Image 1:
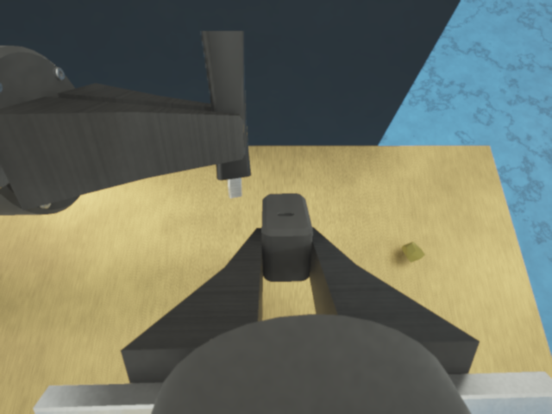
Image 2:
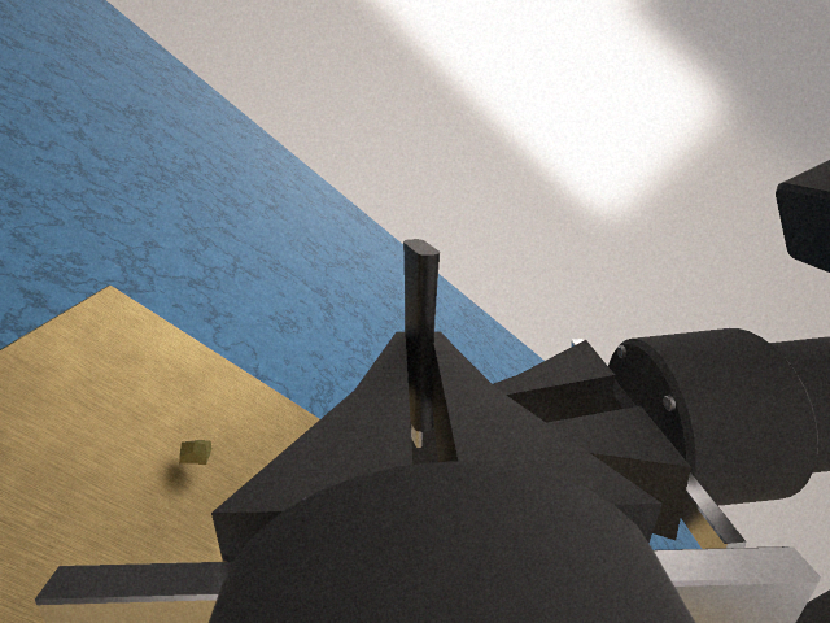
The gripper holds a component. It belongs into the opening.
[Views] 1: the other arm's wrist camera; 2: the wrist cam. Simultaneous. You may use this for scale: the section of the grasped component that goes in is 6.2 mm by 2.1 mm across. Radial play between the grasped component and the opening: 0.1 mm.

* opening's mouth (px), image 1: (285, 214)
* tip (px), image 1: (235, 196)
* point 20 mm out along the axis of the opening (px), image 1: (286, 168)
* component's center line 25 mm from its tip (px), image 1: (231, 142)
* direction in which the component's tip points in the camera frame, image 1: [0.00, 0.87, 0.49]
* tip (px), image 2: (416, 441)
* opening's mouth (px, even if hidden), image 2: (457, 401)
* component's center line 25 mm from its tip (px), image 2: (418, 375)
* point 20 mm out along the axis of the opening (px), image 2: (460, 353)
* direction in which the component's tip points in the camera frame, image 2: [-0.02, 0.91, 0.41]
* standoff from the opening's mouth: 0 mm
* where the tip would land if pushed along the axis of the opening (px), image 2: (416, 442)
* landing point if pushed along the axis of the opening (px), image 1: (235, 196)
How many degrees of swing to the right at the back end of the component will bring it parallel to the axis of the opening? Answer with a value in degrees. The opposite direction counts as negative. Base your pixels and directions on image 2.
0
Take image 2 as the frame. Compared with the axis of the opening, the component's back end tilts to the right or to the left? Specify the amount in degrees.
0°
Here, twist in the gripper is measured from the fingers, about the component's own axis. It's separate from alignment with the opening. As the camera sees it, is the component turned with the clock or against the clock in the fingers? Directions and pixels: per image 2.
against
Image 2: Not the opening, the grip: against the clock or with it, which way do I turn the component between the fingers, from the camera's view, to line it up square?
with
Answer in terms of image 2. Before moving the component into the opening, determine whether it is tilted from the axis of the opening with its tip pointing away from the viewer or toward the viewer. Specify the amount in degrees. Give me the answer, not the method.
0°
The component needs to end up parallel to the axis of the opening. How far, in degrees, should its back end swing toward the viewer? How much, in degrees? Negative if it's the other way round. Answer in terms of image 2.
0
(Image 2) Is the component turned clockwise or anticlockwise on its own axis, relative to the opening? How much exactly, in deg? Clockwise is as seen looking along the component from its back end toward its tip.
18° anticlockwise
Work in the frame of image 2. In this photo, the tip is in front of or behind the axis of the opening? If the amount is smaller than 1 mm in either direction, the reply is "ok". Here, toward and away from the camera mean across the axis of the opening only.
in front
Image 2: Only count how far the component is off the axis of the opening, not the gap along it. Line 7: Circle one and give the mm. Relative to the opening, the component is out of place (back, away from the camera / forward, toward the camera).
Forward, toward the camera, 24 mm
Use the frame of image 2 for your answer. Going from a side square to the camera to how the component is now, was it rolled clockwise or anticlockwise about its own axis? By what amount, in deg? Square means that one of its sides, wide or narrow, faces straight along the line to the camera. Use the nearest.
Can't tell exactly from this view: somewhere between 1° clockwise and 30° anticlockwise. I'd look again from closer, or from another side.
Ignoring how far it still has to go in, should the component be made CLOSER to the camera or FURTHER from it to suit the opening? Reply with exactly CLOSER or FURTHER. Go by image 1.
CLOSER
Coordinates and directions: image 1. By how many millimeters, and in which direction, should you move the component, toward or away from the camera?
17 mm toward the camera
